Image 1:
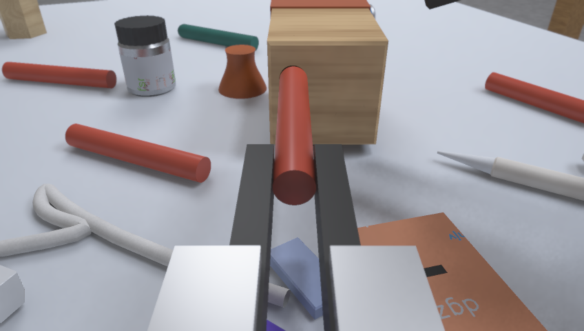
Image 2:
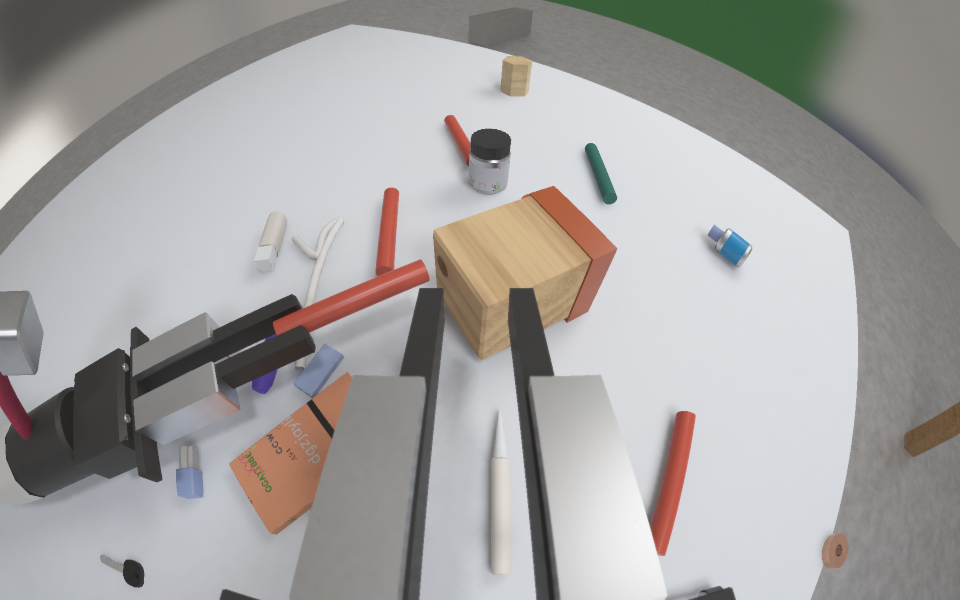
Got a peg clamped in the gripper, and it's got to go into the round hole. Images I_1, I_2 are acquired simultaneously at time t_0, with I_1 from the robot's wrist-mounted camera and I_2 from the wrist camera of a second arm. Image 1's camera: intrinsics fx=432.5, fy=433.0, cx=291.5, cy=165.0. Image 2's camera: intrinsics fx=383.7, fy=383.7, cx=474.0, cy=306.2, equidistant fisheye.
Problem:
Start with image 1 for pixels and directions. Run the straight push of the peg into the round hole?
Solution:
No. Move the peg 0.36 cm away from the camera. Then push it straight in.
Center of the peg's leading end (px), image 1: (293,80)
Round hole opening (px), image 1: (292,78)
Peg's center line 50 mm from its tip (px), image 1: (293,128)
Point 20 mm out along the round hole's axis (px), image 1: (292,94)
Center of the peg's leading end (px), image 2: (424,270)
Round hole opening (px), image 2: (442,266)
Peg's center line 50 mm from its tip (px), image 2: (342,304)
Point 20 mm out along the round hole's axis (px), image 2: (411,279)
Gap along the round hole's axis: 1.15 cm
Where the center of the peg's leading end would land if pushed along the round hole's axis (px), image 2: (442,263)
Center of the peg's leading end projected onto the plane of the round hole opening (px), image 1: (293,71)
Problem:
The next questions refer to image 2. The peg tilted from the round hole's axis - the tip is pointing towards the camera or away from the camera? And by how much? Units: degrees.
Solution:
0°
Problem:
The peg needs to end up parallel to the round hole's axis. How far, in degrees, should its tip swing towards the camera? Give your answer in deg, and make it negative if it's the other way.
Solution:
0
